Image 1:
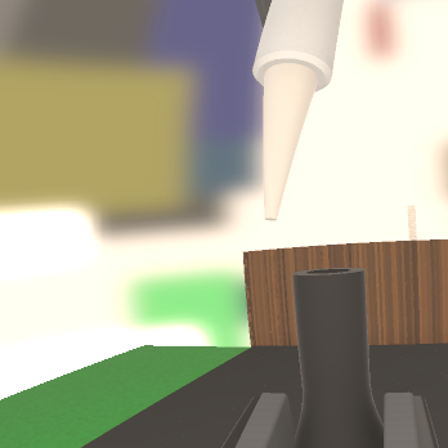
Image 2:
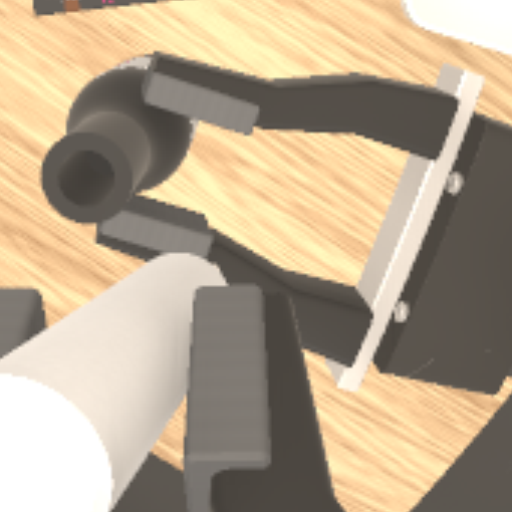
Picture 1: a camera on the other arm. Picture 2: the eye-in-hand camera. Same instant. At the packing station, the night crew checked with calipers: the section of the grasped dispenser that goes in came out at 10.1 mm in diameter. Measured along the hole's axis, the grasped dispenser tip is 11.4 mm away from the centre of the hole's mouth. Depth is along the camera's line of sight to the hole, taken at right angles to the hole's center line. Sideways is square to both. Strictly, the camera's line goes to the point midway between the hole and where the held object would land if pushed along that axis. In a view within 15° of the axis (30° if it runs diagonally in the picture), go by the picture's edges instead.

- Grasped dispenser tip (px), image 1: (270, 219)
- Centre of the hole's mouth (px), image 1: (328, 271)
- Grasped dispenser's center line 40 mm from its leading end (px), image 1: (300, 31)
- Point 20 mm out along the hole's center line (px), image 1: (324, 187)
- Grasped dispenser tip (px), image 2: (213, 269)
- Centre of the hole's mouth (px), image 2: (86, 178)
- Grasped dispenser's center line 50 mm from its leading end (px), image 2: (141, 343)
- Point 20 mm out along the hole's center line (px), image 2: (63, 204)
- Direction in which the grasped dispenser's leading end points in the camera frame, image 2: [0.17, 0.04, 0.99]
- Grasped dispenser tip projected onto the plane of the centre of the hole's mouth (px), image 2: (215, 250)
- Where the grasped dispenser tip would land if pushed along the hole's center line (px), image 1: (275, 288)
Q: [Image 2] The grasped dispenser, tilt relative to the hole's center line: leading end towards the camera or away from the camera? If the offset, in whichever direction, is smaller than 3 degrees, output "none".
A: Away
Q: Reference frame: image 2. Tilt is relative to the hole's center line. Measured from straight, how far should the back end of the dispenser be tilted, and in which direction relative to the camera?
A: 4.9°, away from the camera
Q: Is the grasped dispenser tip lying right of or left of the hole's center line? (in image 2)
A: Right
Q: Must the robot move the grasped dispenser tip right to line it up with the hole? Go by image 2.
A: No
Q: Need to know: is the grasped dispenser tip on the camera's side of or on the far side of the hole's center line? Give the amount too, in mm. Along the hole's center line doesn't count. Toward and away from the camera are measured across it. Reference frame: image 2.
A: Far side, 2.7 mm
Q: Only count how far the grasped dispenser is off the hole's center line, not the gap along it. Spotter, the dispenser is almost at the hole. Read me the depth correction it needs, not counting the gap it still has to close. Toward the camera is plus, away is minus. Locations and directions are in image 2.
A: +2.7 mm
